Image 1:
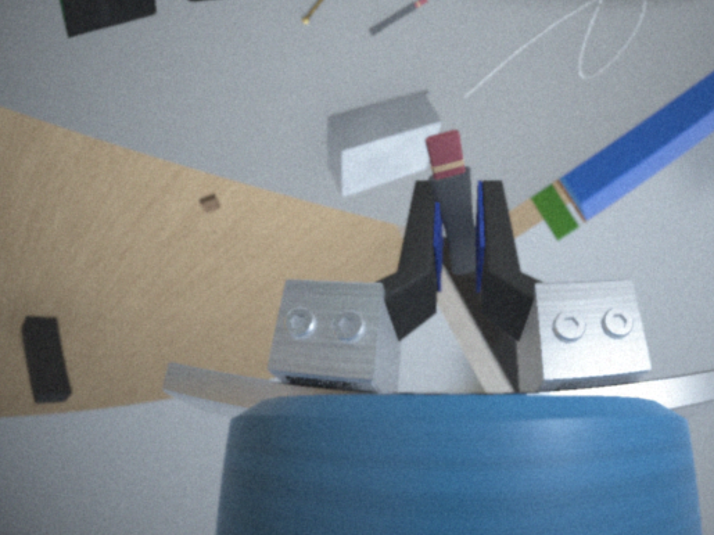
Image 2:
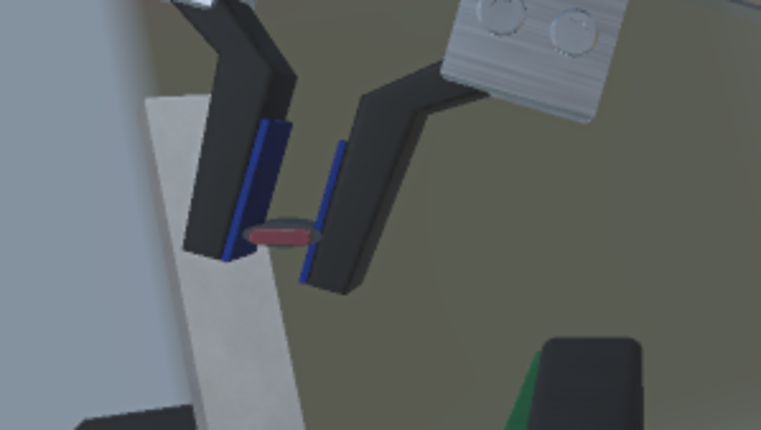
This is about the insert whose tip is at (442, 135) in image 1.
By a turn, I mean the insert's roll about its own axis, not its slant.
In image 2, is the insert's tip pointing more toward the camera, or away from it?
toward
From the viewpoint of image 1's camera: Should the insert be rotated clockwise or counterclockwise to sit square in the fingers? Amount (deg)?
clockwise, 14°
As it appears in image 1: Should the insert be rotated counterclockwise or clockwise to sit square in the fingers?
clockwise
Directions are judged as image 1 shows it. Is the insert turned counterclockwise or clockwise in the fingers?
counterclockwise
